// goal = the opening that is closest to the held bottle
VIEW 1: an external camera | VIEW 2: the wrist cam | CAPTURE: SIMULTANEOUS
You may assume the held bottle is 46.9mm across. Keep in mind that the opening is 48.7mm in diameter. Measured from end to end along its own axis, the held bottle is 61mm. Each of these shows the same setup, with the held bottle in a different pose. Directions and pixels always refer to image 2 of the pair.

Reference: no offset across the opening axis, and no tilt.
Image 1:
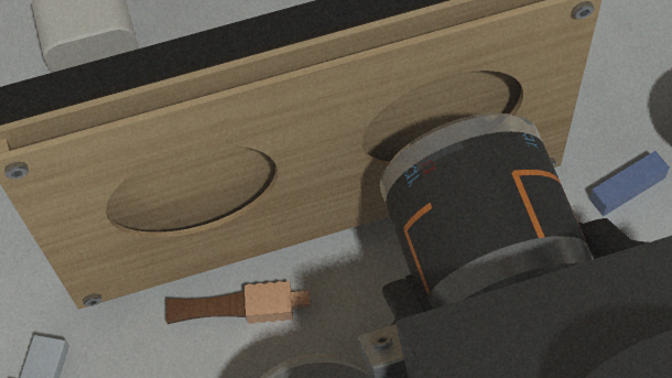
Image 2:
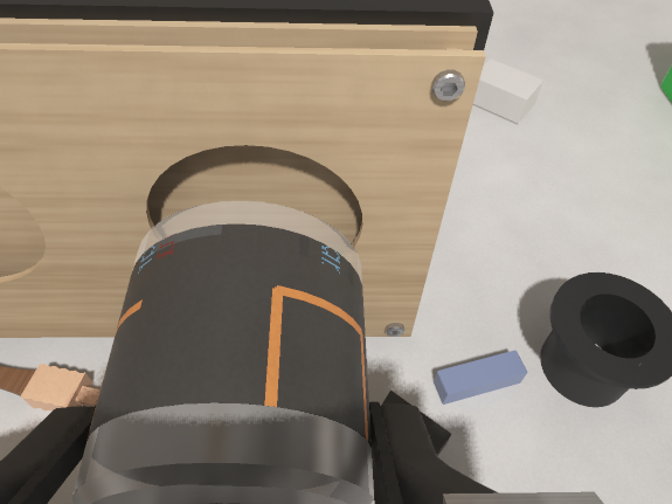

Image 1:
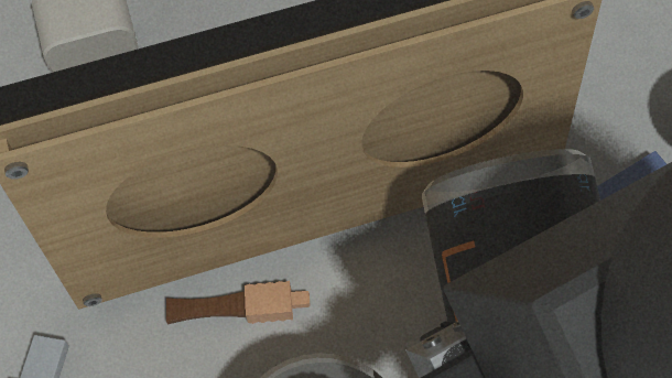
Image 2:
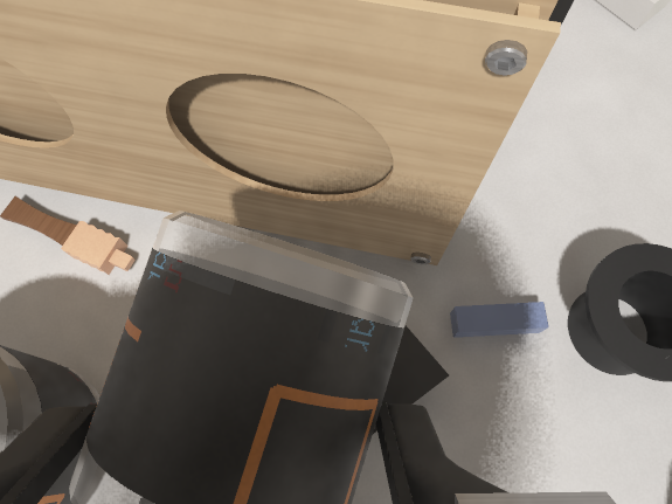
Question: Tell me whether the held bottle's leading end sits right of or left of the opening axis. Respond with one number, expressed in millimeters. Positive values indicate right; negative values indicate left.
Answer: 7.7

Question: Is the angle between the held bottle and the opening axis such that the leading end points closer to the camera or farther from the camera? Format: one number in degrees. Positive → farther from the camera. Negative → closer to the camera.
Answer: -17

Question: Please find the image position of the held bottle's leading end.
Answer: (293, 248)

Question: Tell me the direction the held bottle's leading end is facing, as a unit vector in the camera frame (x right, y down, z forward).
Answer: [0.30, -0.95, 0.10]

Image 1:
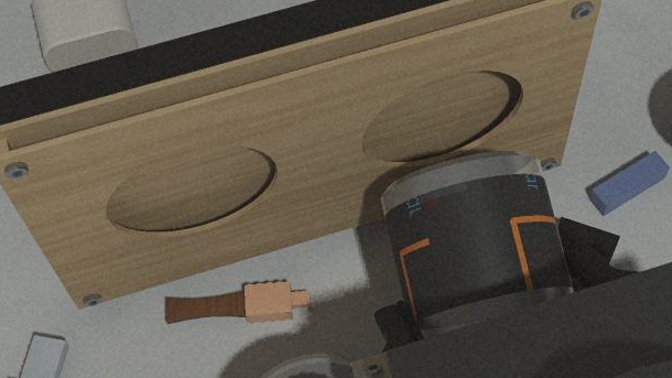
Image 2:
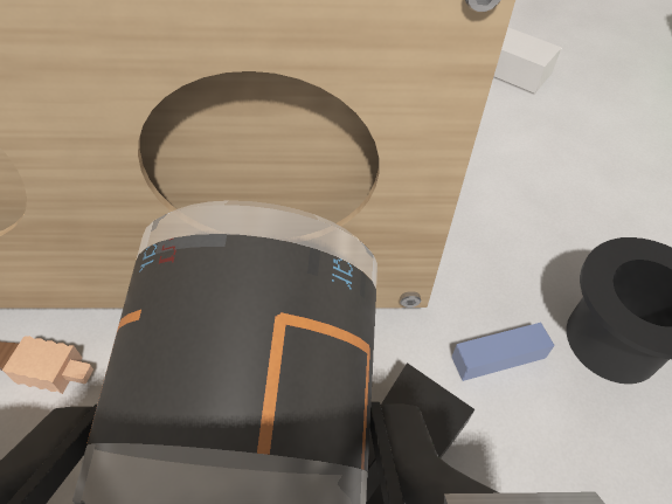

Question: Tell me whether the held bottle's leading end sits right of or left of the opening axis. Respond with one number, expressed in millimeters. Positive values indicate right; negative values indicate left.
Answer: 1.9

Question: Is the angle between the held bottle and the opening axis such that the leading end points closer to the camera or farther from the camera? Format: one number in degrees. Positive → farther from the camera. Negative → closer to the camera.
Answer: -13

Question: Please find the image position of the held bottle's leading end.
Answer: (263, 252)

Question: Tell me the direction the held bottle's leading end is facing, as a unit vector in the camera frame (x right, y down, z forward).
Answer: [0.08, -0.89, 0.46]

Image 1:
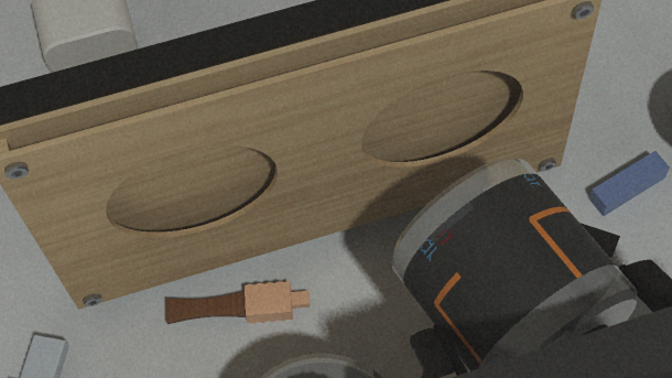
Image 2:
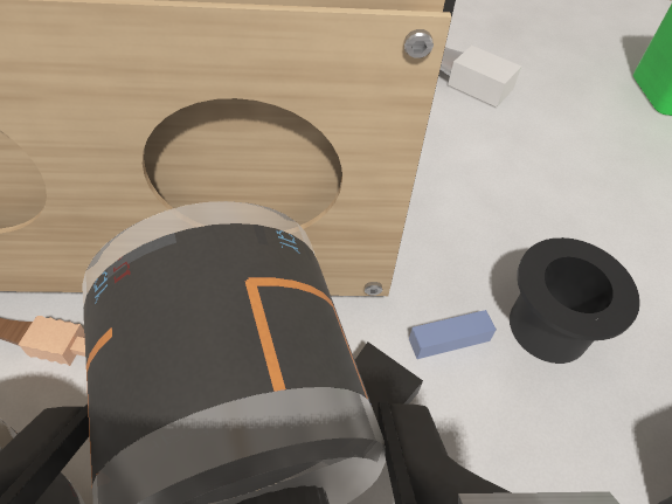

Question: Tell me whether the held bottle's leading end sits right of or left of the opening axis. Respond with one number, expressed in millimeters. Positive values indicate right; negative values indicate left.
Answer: -6.0

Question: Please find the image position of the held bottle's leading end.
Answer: (203, 271)

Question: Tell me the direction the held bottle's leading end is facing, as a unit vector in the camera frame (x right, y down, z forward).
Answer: [-0.31, -0.74, 0.59]

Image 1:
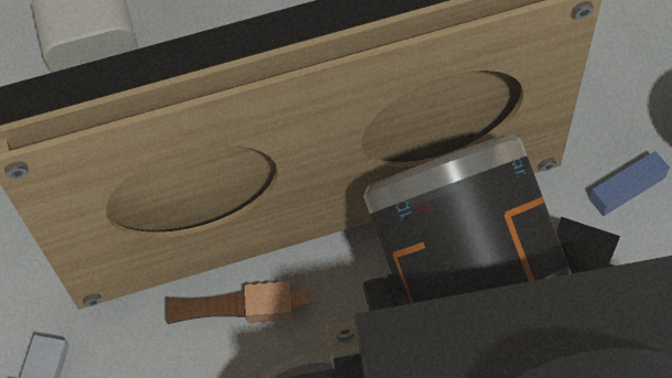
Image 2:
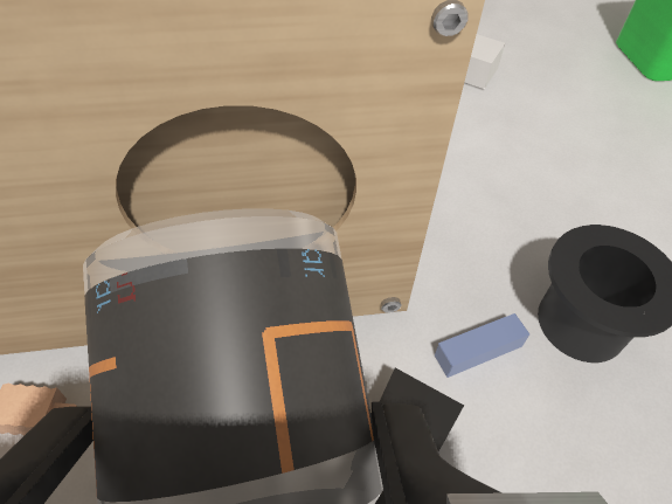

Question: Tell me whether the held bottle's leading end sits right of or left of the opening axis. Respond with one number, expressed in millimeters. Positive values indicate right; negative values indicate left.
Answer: -5.2

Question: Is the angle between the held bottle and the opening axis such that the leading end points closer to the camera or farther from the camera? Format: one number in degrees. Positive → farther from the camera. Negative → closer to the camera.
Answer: -23

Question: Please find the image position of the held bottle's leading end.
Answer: (215, 245)

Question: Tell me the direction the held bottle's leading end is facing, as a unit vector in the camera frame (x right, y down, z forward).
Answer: [-0.18, -0.95, 0.26]

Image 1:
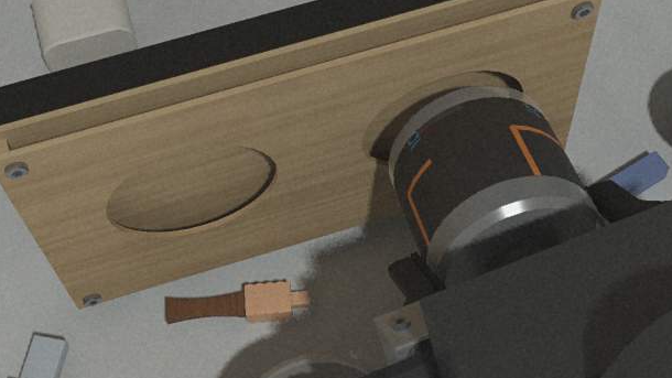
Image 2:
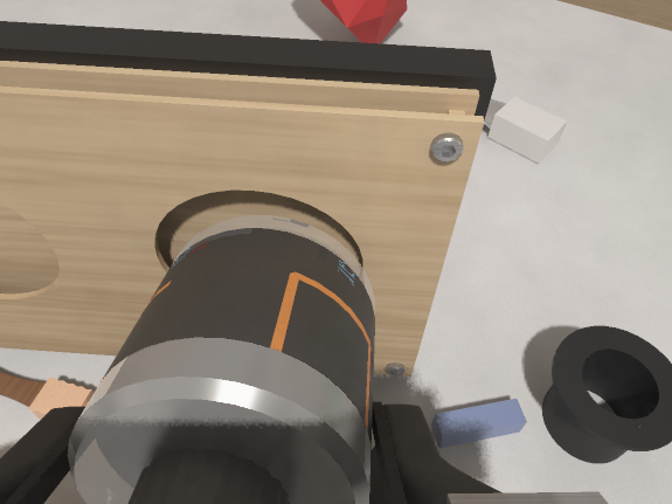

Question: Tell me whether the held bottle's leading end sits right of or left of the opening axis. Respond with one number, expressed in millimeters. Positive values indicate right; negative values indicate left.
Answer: 4.5

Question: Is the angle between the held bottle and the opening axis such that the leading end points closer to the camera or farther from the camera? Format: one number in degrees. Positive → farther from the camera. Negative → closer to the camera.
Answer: 19

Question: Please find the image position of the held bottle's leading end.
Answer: (273, 300)

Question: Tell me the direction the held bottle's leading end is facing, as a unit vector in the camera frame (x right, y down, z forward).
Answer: [0.08, -0.49, 0.87]
